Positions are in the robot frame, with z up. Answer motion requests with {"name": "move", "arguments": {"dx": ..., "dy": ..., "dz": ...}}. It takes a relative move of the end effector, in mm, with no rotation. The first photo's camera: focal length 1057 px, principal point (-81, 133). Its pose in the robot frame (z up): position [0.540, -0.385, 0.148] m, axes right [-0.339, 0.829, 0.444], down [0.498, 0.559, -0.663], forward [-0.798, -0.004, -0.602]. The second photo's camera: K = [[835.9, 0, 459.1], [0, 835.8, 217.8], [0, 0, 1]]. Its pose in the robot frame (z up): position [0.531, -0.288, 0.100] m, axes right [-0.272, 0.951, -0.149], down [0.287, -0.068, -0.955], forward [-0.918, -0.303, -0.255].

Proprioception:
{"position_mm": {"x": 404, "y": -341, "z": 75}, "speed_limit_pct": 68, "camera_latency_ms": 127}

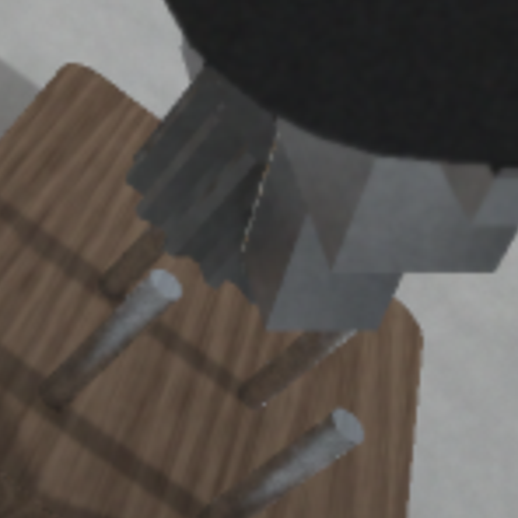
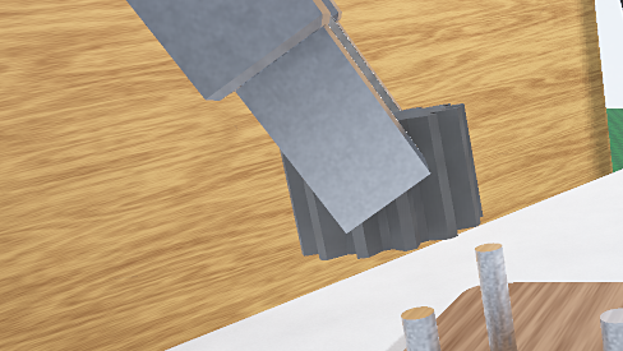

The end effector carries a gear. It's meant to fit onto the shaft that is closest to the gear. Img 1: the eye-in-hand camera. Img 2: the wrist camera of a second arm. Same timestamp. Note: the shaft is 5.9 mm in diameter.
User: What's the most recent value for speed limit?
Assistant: 68%
